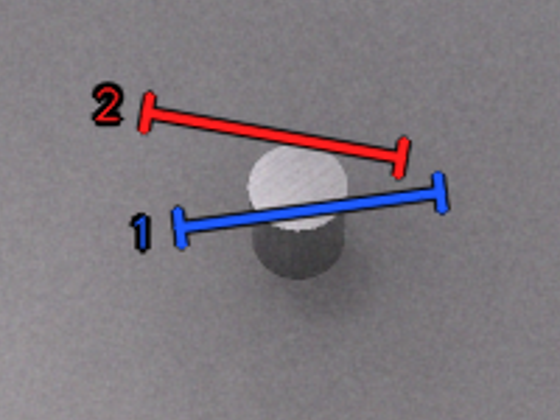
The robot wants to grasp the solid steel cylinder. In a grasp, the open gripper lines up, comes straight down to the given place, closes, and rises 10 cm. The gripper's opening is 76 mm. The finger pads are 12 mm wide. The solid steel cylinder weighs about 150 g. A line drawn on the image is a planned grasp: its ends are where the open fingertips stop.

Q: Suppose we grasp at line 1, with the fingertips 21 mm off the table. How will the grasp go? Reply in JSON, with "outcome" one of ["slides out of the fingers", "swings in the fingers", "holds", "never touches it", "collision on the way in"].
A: {"outcome": "holds"}
